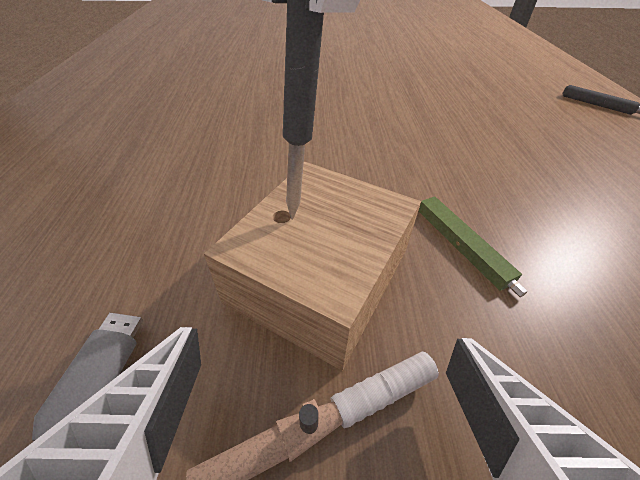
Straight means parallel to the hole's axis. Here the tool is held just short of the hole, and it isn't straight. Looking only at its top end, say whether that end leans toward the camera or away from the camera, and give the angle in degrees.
Away from the camera, 6°

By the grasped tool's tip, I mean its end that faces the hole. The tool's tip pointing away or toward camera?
toward

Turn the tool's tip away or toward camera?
away

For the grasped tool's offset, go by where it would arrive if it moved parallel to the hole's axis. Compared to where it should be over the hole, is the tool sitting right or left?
right

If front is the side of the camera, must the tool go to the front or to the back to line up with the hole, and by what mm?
To the back, 2.6 mm.

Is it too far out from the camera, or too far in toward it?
Too far in toward the camera, 2.6 mm.

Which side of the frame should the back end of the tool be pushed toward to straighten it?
Left

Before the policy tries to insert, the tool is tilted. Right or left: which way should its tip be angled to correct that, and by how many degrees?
Right, 6 degrees

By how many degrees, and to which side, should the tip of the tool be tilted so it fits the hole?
6° to the right
